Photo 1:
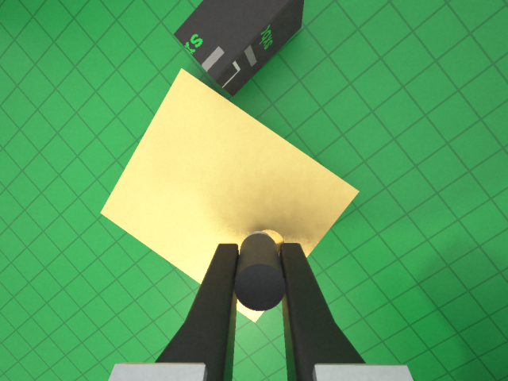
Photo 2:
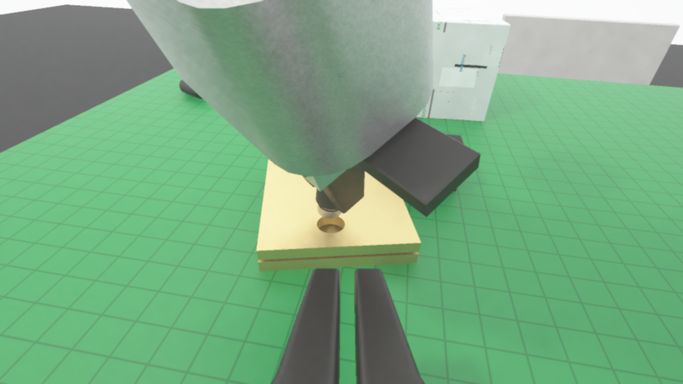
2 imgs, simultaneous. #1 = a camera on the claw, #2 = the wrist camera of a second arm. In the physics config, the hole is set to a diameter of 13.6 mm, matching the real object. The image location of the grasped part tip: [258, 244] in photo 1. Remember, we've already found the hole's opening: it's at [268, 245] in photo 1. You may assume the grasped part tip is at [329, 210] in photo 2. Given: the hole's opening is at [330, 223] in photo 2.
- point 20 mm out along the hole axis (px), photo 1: [264, 266]
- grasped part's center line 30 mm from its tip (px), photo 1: [259, 282]
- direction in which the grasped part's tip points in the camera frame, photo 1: [0.00, -0.15, 0.99]
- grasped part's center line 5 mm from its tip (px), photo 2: [330, 202]
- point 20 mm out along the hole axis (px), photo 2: [331, 189]
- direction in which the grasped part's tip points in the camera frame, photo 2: [-0.11, 0.76, 0.64]
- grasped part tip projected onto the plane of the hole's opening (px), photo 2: [329, 218]
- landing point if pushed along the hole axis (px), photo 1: [259, 240]
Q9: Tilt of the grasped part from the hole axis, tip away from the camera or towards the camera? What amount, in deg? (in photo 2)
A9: away, 6 deg
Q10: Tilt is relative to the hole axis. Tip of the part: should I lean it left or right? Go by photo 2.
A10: Right.
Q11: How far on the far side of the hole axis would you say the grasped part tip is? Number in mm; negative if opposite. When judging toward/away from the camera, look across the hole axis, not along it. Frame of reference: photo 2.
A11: 4.1
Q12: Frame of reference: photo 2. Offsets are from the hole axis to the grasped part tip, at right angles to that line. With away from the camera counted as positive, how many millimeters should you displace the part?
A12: -4.1 mm
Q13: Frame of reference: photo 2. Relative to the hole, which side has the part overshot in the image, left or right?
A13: Left
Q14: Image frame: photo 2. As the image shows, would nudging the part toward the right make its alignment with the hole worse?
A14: No
